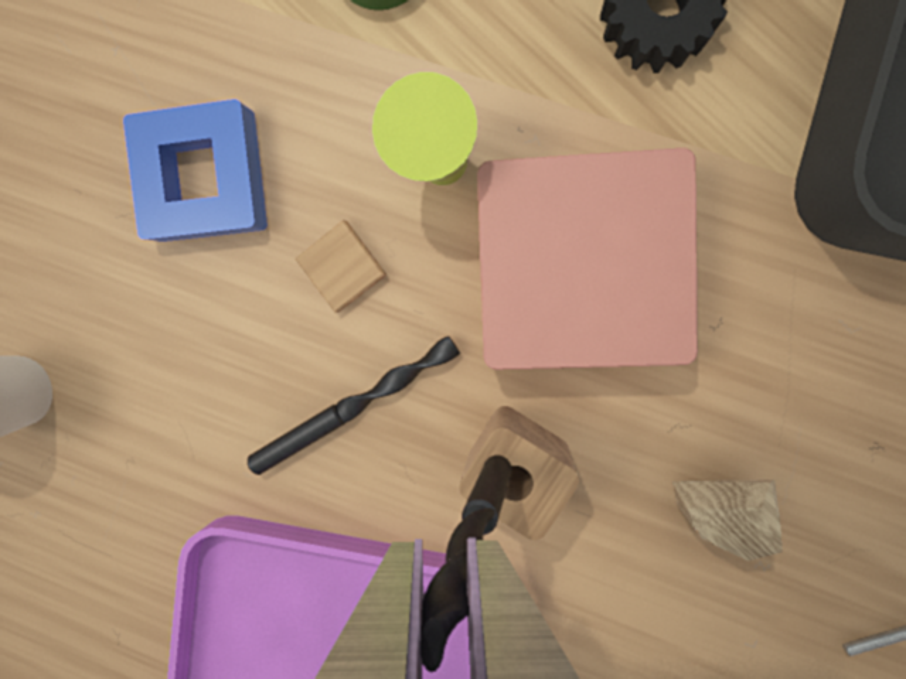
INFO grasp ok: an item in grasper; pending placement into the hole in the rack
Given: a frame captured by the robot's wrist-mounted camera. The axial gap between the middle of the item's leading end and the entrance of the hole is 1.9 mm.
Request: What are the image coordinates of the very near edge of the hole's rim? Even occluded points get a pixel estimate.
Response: (516, 465)
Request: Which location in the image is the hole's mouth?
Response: (514, 483)
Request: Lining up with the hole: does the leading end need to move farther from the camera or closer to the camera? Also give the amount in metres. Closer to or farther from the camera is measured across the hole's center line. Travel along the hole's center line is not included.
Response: farther, 0.0044 m
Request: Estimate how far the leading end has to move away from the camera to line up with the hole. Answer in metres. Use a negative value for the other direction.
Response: 0.0044
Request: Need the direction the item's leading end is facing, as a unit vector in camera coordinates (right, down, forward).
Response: [0.19, -0.08, 0.98]
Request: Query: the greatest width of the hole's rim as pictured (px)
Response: 37 px
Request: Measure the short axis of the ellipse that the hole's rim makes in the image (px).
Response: 36 px
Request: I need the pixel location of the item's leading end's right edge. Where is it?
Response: (509, 469)
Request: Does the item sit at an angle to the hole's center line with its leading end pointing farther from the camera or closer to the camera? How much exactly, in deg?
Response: 0°
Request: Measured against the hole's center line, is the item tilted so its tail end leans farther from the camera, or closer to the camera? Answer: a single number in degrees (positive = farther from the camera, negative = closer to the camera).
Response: 0
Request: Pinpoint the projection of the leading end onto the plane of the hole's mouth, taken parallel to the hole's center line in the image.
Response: (498, 466)
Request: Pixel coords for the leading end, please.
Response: (498, 468)
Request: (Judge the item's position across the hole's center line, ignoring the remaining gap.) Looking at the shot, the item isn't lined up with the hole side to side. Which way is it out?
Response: Left
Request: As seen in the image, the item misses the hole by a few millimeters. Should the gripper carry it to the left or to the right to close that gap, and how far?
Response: To the right, 4.8 mm
